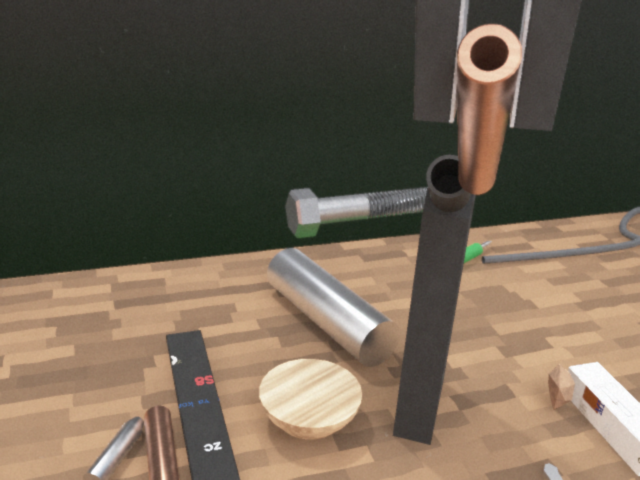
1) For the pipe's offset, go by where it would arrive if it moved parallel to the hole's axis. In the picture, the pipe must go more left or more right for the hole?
More left
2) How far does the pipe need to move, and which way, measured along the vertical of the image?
2.4 mm toward the top
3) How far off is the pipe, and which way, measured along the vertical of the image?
2.4 mm toward the bottom
